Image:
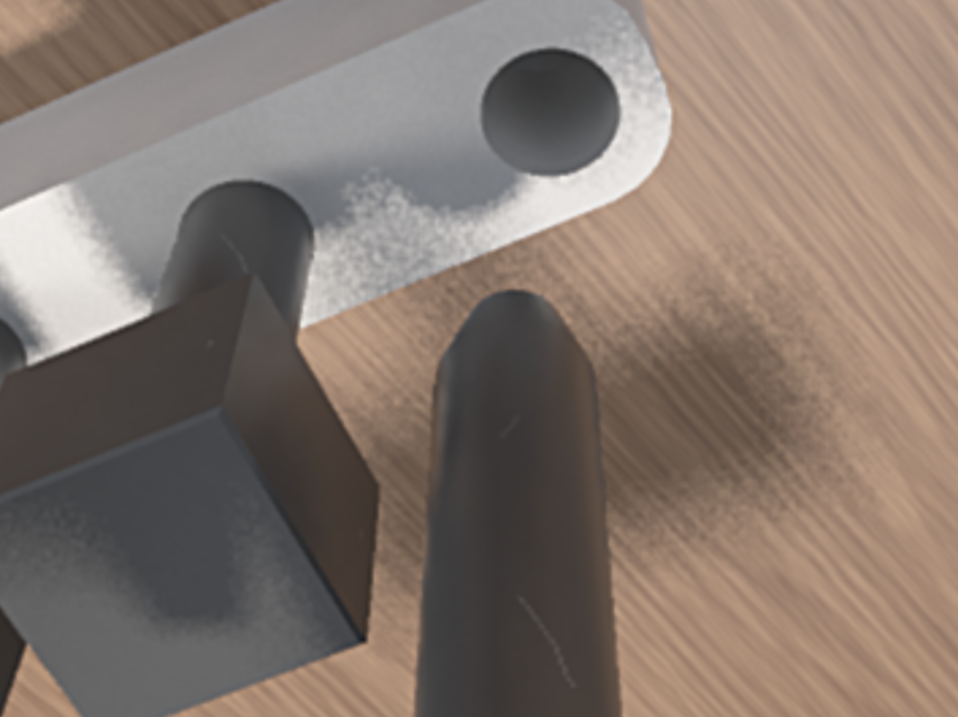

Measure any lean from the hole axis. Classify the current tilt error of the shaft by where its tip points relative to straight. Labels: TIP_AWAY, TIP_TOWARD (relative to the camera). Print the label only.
TIP_TOWARD

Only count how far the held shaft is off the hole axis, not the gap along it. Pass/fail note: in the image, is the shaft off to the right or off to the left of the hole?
Off to the left

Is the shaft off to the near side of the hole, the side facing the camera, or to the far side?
far
